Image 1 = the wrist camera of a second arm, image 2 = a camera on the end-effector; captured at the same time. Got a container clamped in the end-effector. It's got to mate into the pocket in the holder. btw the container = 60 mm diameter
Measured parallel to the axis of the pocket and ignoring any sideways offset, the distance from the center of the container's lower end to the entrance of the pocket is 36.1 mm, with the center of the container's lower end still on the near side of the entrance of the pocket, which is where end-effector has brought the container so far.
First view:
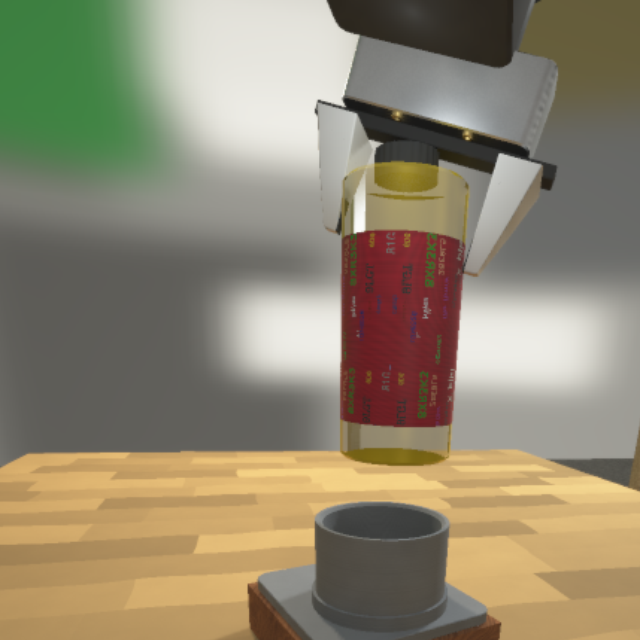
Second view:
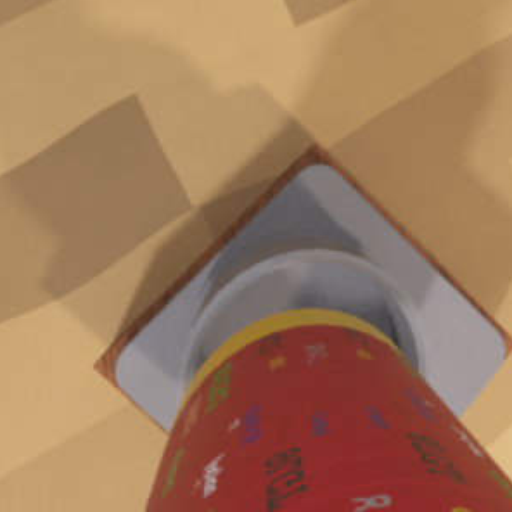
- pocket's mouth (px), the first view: [382, 518]
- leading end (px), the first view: [394, 456]
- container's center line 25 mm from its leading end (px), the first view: [396, 409]
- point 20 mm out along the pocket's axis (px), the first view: [383, 484]
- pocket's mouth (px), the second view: [310, 379]
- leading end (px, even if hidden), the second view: [302, 436]
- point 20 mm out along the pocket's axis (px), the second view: [317, 403]
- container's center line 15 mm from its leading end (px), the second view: [308, 463]
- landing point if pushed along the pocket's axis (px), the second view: [293, 387]
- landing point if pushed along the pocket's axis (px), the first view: [392, 518]
